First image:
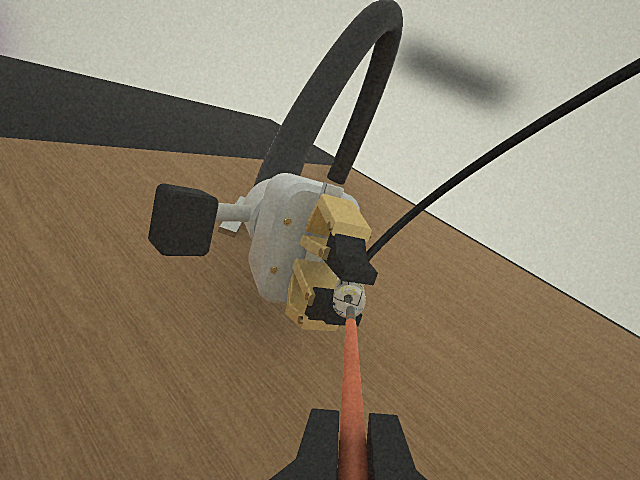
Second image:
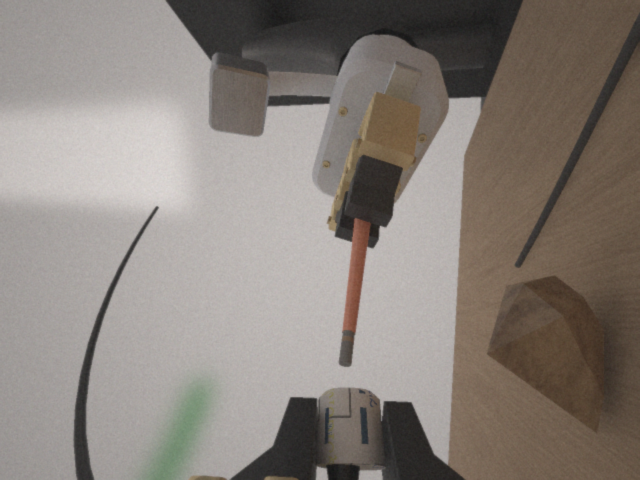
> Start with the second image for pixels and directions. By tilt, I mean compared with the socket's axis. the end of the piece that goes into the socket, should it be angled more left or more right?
right
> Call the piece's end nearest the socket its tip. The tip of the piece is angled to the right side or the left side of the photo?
It is angled to the left side.
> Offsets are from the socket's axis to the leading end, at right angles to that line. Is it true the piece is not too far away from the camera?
No
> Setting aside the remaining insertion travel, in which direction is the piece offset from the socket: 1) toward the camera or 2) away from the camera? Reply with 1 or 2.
2
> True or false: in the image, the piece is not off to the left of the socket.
True
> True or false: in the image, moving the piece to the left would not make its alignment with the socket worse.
True
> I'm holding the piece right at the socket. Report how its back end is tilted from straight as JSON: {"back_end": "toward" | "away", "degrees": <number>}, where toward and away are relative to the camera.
{"back_end": "away", "degrees": 3}
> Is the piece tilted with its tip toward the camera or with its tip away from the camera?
It's tilted 3° with its tip toward the camera.
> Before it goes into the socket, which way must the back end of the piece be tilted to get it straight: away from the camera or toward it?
The back end must be tilted 3° toward the camera.
